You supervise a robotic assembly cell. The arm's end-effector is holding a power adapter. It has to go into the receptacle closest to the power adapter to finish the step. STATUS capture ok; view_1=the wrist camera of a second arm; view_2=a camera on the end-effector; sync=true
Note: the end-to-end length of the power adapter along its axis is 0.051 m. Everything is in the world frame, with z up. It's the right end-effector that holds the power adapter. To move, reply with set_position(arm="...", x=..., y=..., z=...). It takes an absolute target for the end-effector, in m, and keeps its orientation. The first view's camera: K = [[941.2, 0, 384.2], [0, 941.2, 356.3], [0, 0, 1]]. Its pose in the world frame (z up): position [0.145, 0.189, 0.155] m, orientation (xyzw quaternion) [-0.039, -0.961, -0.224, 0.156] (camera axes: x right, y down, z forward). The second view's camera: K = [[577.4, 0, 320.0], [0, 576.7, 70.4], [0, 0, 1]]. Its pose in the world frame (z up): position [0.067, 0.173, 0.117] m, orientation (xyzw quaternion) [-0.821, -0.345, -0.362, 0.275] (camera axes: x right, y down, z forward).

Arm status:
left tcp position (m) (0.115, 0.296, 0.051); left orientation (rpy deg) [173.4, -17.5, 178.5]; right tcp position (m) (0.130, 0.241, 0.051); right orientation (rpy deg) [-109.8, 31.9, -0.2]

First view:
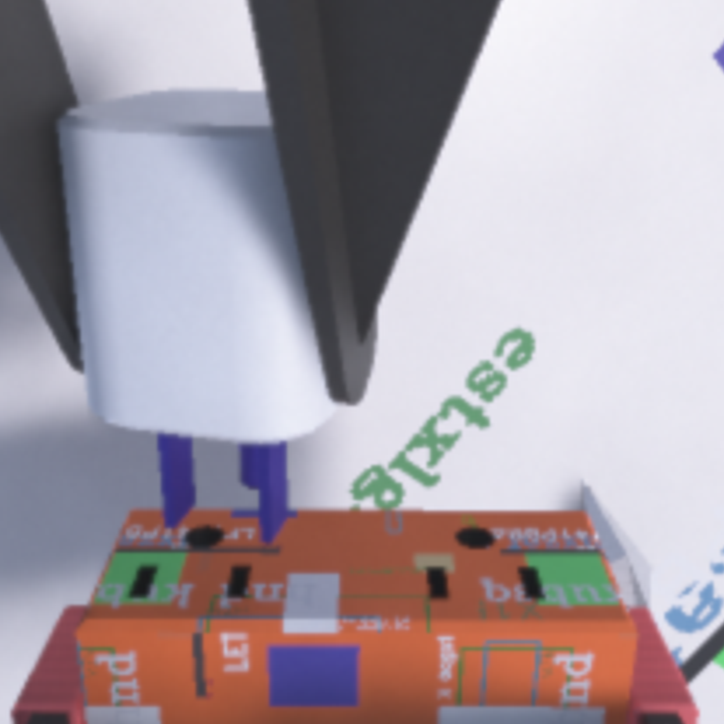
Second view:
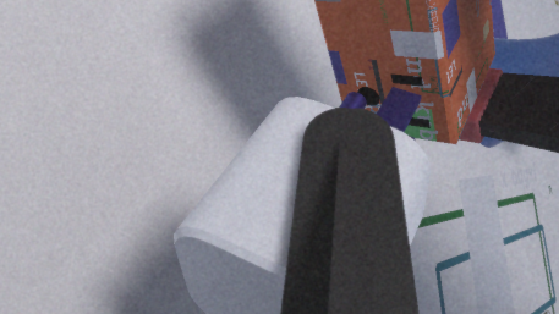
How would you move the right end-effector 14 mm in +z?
set_position(arm="right", x=0.130, y=0.241, z=0.065)
